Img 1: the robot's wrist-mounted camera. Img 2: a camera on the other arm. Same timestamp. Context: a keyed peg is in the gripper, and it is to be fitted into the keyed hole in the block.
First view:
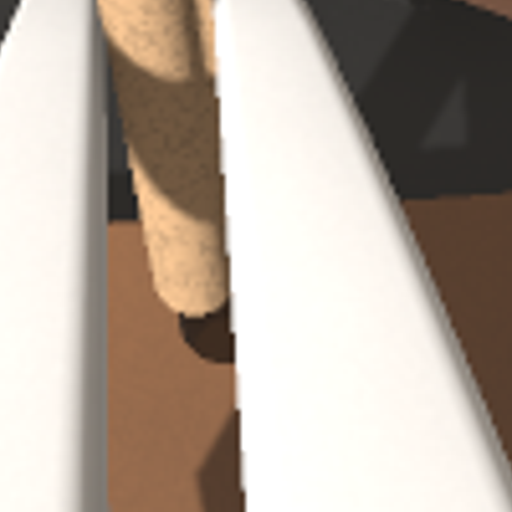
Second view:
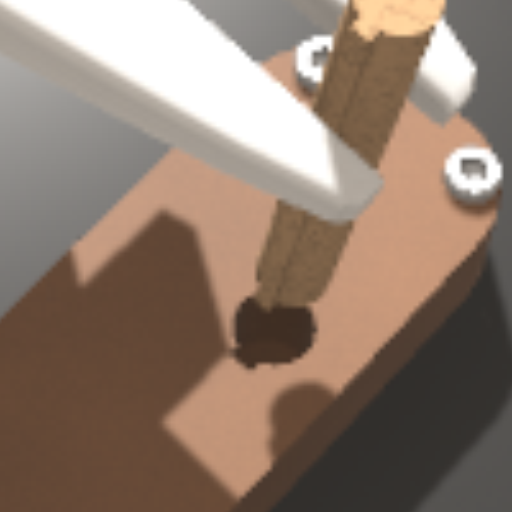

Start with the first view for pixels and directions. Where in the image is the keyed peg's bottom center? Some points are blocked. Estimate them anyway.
[195, 274]

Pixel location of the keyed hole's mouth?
[223, 316]

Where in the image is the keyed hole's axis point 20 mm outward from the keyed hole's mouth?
[206, 227]

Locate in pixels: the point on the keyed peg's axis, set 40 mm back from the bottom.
[149, 12]

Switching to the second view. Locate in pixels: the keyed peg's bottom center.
[293, 272]

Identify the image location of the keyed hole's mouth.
[274, 327]

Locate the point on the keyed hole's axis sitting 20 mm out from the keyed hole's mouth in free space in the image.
[286, 235]

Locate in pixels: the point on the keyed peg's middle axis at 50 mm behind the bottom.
[381, 40]

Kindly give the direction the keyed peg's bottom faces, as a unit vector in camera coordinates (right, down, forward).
[-0.11, 0.44, 0.89]

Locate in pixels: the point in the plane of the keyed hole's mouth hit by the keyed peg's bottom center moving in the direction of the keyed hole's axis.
[286, 316]

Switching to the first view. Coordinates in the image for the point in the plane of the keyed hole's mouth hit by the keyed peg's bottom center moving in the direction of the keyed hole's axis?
[204, 315]

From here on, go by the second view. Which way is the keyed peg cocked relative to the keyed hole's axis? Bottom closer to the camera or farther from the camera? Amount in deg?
farther, 4 degrees

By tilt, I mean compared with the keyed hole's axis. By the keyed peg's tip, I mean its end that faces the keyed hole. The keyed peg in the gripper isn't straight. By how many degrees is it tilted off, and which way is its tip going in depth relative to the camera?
4°, tip away from the camera

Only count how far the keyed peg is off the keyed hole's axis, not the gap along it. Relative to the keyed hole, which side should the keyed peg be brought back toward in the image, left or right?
Left

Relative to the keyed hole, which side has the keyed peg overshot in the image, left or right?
Right

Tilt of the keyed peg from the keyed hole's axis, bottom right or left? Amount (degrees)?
left, 5 degrees

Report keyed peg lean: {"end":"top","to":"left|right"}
{"end":"top","to":"right"}
